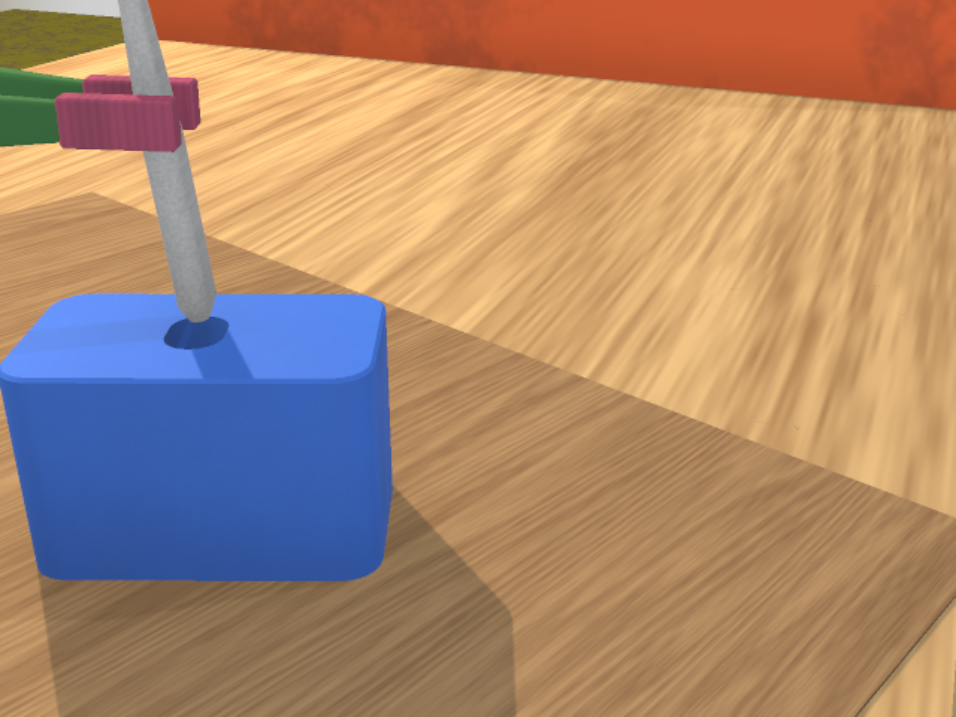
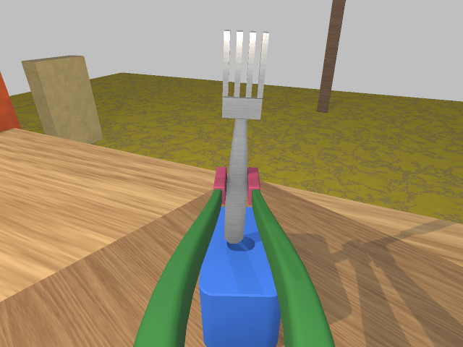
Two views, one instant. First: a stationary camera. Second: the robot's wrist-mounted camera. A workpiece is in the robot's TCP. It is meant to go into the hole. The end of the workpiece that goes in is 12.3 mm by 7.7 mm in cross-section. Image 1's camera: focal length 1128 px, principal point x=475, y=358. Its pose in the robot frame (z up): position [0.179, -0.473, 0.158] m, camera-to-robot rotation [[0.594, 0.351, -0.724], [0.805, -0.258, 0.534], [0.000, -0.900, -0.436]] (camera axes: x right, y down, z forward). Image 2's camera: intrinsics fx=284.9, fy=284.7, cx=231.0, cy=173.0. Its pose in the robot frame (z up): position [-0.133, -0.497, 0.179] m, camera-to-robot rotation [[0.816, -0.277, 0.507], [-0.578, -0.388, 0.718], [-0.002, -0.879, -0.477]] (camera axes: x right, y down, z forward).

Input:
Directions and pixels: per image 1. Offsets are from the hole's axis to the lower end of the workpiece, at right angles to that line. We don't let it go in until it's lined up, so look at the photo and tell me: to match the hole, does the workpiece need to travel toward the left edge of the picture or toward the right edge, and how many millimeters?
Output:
Toward the left edge, 1.3 mm
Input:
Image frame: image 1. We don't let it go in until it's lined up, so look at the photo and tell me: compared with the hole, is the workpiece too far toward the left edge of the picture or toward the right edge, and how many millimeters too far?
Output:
Toward the right edge, 1.3 mm
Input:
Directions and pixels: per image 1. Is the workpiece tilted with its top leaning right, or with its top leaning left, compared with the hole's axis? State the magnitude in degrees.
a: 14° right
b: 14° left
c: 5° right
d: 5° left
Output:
d
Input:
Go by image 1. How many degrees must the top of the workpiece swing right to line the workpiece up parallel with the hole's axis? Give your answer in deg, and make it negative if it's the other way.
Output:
5
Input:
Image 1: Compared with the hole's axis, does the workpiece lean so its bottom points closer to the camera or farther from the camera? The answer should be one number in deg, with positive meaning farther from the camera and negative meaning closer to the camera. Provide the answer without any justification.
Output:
1
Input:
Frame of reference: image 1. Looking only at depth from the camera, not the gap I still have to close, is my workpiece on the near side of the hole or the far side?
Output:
It's on the far side.
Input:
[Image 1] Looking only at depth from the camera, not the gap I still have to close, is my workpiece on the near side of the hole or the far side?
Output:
It's on the far side.
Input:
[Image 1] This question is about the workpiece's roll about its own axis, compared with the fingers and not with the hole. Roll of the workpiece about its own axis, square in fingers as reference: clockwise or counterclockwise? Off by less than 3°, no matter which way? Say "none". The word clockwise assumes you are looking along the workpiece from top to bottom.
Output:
none
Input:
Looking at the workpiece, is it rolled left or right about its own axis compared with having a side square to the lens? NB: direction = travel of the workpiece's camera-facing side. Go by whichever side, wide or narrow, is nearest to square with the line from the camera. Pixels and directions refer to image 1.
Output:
Left
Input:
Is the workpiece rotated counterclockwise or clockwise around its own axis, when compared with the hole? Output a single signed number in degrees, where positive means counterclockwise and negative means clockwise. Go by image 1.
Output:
0
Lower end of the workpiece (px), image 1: x=200, y=315
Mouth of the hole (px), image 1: x=196, y=332
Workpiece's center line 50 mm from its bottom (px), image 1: x=154, y=102
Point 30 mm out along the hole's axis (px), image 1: x=181, y=205
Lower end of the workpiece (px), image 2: x=233, y=240
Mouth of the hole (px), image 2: x=240, y=243
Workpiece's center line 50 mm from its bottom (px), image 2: x=237, y=176
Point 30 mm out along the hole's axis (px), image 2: x=241, y=205
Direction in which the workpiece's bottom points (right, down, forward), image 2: [-0.04, 0.84, 0.54]
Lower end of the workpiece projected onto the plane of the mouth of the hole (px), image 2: x=233, y=243
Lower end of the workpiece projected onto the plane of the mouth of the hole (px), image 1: x=201, y=323
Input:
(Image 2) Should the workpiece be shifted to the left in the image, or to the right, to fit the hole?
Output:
It should be shifted to the right.
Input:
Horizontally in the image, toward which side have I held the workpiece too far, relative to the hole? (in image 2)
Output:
The left.
